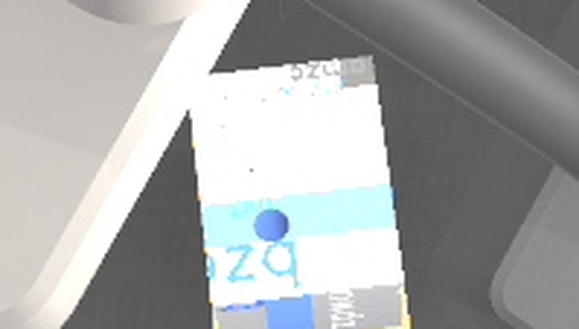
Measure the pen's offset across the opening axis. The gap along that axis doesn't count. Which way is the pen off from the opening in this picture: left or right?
left
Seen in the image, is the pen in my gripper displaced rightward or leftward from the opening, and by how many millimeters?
Leftward, 2.7 mm
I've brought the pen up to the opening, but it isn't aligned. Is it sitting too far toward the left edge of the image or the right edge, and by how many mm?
The left edge, 2.7 mm
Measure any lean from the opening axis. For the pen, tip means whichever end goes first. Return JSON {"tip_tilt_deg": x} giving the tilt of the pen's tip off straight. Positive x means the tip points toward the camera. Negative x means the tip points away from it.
{"tip_tilt_deg": -7}
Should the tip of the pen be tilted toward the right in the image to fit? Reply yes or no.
no
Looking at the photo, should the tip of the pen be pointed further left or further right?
It should be pointed further left.
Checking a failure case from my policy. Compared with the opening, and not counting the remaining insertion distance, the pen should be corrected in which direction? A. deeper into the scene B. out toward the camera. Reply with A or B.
B
